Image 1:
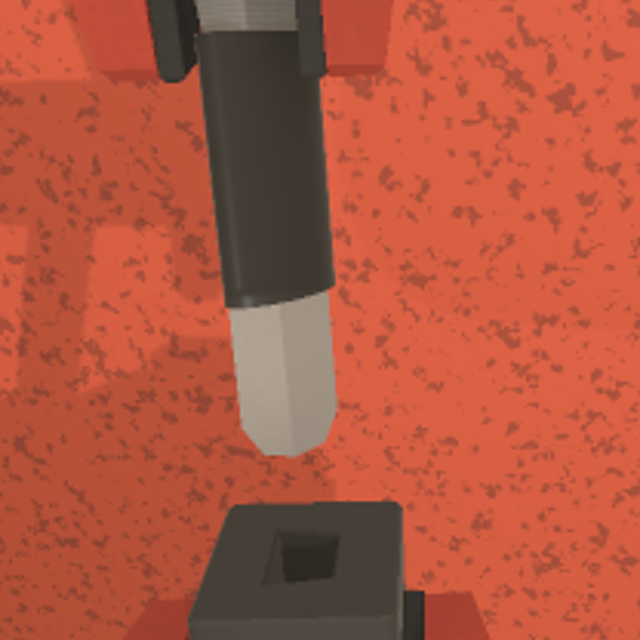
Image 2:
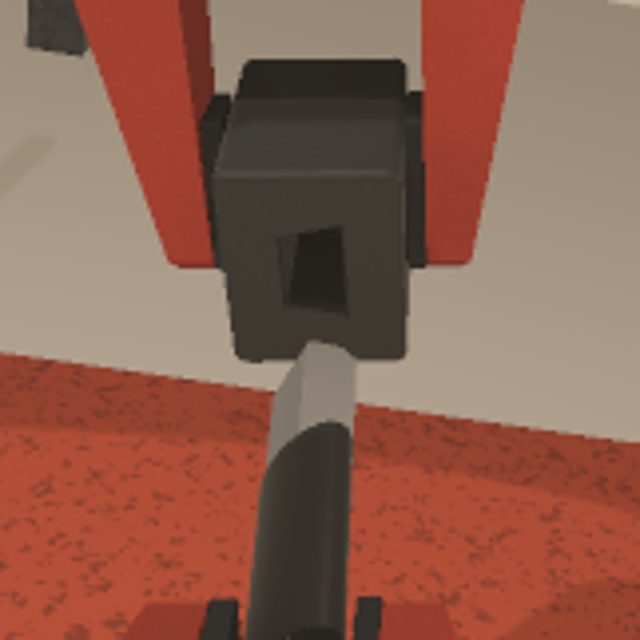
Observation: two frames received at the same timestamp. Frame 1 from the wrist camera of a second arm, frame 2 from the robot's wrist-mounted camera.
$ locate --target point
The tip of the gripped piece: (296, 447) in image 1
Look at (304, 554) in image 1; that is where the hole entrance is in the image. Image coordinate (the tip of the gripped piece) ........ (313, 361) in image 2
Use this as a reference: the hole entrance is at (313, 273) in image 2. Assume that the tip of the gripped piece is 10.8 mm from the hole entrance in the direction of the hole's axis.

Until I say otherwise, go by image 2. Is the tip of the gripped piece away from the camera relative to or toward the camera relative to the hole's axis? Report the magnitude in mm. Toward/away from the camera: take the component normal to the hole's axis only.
Away, 4.6 mm

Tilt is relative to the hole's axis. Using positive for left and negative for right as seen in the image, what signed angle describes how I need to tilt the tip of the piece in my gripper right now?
-2°

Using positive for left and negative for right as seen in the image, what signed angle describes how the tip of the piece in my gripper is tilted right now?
2°

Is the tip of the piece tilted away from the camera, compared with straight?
No

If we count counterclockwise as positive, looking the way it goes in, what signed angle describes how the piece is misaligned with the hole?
-30°

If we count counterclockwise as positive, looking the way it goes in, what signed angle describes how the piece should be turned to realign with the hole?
30°
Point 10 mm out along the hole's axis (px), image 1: (297, 472)
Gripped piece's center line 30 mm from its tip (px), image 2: (298, 569)
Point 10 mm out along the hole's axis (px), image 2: (306, 323)
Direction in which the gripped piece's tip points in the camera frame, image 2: [-0.02, -0.70, 0.72]
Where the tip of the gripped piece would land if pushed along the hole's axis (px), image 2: (320, 306)
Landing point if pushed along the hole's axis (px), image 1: (303, 534)

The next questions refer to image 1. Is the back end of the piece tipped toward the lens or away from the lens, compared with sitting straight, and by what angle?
Away from the lens, 5°

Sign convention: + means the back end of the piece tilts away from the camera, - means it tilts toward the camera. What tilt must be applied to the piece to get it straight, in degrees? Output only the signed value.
-5
